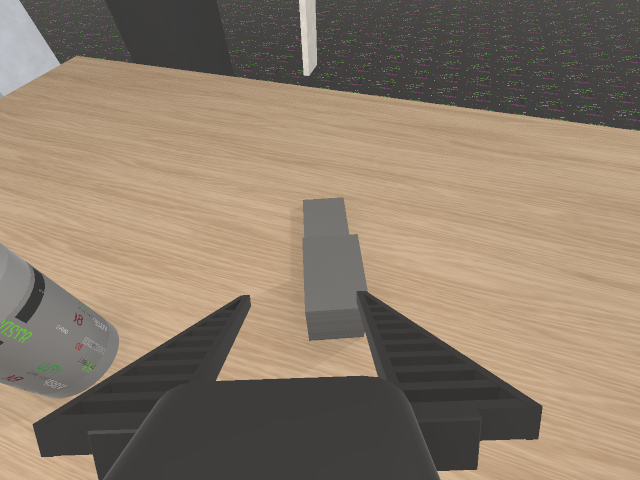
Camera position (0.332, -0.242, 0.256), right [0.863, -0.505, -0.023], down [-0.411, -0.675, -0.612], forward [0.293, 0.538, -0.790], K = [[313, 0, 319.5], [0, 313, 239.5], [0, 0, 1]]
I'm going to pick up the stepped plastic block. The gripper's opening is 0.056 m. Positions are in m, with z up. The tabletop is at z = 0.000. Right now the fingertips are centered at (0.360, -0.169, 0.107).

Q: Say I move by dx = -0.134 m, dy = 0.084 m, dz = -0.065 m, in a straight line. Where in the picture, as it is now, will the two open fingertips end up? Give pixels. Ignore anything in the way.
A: (47, 339) and (126, 336)

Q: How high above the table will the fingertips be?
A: 0.042 m

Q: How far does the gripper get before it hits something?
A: About 0.136 m
